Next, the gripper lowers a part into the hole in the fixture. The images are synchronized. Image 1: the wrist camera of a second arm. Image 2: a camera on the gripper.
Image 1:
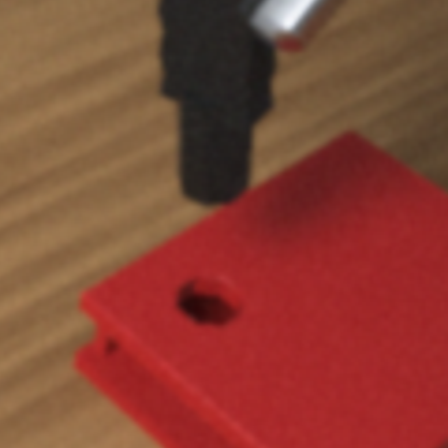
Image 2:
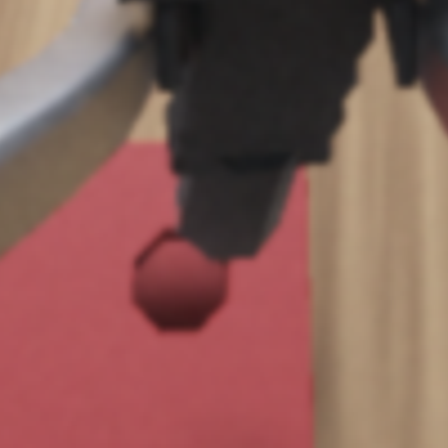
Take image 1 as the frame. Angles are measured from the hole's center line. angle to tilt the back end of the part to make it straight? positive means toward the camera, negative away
-2°
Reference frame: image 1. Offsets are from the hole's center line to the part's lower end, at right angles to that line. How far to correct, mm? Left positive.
-4.1 mm
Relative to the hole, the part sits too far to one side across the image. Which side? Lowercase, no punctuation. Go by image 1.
left
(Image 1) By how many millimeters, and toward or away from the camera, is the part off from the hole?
3.1 mm away from the camera.
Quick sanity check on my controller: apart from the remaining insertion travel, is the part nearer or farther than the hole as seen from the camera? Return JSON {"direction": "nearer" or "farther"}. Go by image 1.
{"direction": "farther"}
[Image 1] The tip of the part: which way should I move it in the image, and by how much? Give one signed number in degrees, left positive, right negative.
8°
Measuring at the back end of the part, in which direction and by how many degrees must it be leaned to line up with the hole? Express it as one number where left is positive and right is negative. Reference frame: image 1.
-8°
